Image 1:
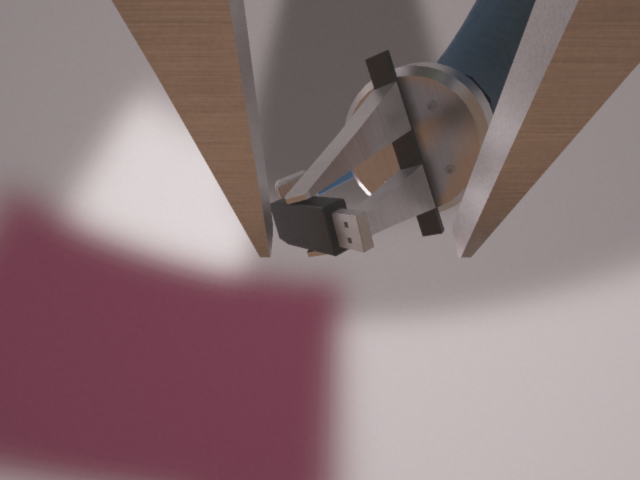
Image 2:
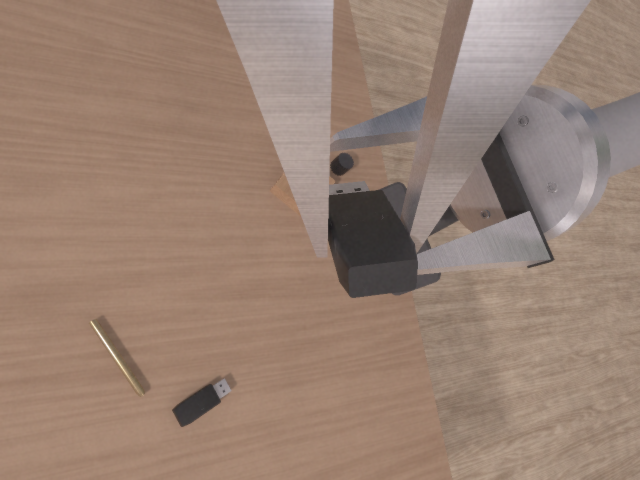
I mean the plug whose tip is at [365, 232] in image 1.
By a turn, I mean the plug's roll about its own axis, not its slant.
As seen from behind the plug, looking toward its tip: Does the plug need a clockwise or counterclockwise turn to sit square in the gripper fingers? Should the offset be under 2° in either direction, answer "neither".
Clockwise
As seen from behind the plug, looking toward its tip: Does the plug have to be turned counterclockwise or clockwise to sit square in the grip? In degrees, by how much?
3° clockwise
